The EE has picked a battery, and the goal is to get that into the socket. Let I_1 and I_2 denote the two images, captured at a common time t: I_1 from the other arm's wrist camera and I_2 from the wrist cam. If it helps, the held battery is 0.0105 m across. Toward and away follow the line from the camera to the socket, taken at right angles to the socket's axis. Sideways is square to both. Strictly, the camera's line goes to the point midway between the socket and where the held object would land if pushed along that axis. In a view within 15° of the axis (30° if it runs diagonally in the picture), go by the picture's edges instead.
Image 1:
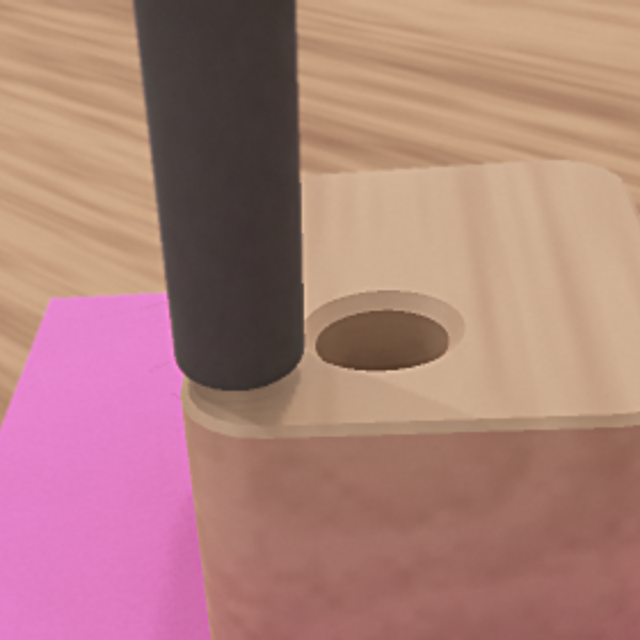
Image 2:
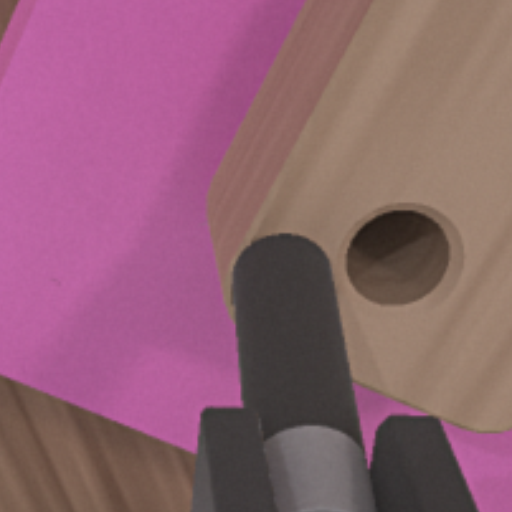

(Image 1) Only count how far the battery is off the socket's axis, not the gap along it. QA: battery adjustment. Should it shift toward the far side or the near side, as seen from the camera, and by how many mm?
Far side, 5 mm
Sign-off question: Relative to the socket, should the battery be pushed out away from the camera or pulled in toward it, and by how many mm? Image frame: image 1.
Out away from the camera, 5 mm
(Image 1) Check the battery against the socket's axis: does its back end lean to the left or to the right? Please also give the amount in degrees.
Right, 1.5°
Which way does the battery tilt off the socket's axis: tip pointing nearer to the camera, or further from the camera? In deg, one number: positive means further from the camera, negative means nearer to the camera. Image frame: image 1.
9.2
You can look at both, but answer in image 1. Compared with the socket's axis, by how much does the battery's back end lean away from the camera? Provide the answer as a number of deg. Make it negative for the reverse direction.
-9.2
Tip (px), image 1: [239, 352]
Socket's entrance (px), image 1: [381, 328]
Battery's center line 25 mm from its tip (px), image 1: [218, 55]
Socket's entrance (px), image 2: [399, 263]
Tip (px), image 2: [281, 274]
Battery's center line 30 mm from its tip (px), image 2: [304, 451]
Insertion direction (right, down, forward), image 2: [0.02, -0.46, 0.89]
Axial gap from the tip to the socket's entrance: 2 mm
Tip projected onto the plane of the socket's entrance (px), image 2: [279, 268]
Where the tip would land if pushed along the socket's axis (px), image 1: [241, 370]
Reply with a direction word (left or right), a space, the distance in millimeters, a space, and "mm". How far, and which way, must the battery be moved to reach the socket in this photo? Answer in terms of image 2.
right 12 mm
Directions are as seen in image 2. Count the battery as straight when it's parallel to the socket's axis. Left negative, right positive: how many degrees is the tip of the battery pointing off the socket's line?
5.6°
